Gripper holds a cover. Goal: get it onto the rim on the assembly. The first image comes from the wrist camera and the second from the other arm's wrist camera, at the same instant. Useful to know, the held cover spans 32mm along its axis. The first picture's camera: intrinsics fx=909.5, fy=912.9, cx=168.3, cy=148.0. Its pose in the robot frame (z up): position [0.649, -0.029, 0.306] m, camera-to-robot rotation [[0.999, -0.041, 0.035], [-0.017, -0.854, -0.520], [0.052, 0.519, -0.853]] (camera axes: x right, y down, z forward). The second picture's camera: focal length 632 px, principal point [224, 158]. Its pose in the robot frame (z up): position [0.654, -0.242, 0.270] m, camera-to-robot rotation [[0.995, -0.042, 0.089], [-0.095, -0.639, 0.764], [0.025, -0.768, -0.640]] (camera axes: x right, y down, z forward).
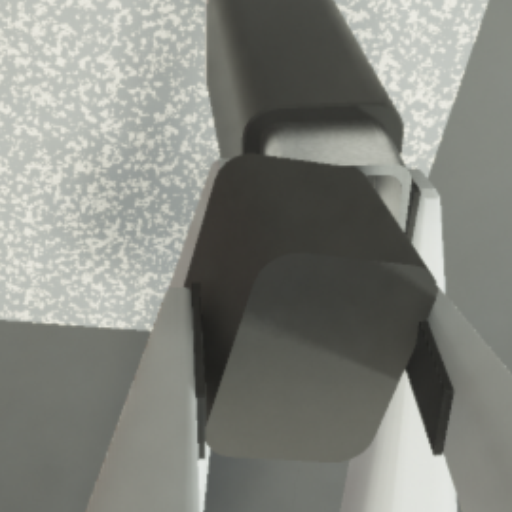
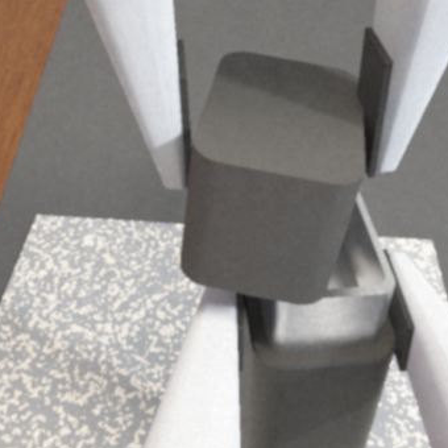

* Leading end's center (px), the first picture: [270, 254]
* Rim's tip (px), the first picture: [336, 249]
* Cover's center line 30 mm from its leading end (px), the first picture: [314, 357]
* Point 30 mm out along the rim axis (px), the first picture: [371, 351]
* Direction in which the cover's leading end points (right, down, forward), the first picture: [-0.15, -0.48, 0.87]
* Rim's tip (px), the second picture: [318, 232]
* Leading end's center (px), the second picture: [260, 225]
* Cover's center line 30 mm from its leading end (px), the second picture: [283, 117]
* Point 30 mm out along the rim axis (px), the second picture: [333, 127]
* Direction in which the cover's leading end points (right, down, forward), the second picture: [-0.12, 0.80, 0.59]
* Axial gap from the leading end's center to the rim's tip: 2 mm
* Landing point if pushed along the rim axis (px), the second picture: [260, 232]
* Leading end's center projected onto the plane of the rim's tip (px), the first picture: [269, 248]

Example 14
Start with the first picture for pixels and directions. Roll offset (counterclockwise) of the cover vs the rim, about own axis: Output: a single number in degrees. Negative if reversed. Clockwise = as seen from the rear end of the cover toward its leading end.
-14.4

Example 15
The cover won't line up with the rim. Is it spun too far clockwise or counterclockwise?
It's spun 14.4° too far clockwise.

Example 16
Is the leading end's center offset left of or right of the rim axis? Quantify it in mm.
Left, 13 mm

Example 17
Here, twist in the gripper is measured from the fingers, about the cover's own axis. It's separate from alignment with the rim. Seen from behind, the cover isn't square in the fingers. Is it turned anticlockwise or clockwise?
clockwise

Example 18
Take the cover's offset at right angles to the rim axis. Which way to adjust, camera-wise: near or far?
Far.

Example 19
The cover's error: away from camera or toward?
Toward the camera.

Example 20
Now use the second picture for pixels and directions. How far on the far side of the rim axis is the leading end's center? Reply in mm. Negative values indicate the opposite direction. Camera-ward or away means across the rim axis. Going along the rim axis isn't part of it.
-2
